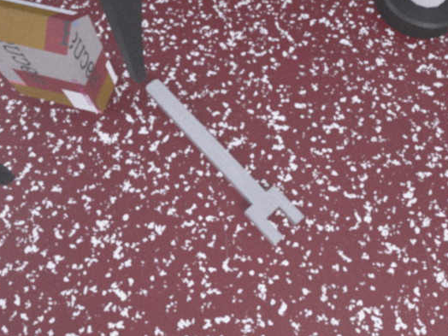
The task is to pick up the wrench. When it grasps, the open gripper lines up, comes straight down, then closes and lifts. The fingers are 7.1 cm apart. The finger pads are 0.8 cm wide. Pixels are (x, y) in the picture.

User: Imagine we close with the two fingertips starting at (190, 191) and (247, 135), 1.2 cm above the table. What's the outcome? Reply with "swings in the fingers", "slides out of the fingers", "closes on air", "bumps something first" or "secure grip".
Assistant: closes on air
